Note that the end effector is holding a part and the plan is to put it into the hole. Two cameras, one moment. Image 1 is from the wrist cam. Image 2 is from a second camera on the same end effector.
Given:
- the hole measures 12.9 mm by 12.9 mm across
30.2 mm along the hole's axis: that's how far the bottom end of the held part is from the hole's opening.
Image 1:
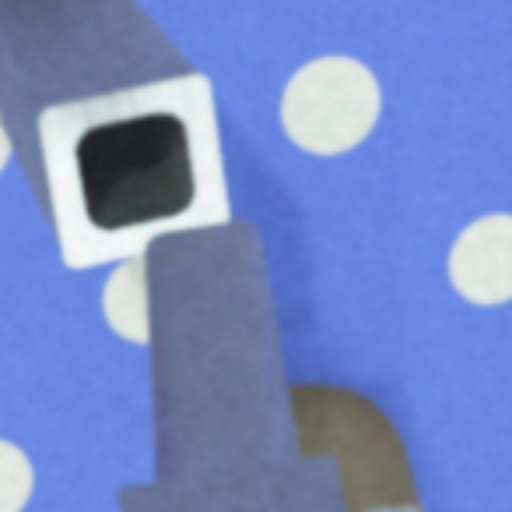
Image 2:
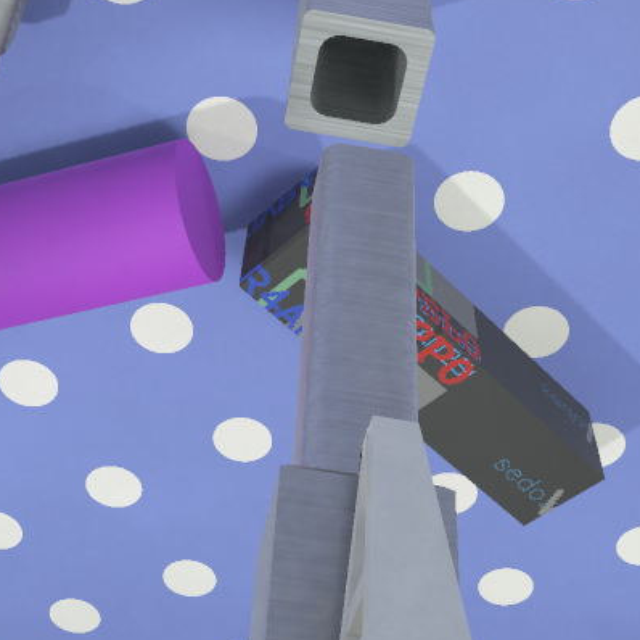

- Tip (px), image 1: (206, 278)
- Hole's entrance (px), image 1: (135, 172)
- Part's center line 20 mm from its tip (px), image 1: (218, 376)
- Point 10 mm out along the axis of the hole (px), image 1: (156, 202)
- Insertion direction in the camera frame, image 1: [-0.29, -0.52, 0.81]
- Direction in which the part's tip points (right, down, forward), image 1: [-0.10, -0.57, 0.81]
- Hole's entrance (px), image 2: (358, 80)
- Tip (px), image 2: (362, 183)
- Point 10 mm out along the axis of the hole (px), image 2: (357, 111)
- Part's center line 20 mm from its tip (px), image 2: (358, 301)
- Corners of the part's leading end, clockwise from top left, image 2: (324, 140), (417, 155), (397, 223), (309, 209)
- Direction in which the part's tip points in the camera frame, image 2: [0.08, -0.72, 0.69]
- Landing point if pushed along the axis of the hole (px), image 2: (362, 79)
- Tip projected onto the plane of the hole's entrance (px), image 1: (139, 175)

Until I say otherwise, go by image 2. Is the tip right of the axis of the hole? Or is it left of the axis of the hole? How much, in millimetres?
1 mm right

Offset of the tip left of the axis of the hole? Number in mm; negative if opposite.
-1

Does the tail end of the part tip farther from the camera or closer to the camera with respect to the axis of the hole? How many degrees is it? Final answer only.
11.5° farther

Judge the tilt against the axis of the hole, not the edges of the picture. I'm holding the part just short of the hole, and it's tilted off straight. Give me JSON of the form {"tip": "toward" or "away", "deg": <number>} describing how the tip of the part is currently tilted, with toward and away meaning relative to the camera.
{"tip": "toward", "deg": 11.5}

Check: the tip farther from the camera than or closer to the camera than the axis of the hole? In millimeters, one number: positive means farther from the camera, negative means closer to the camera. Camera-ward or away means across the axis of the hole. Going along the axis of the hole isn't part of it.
0

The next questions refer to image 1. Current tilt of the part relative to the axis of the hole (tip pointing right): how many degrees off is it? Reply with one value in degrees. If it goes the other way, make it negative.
11.3

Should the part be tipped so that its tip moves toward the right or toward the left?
Its tip should move toward the left.
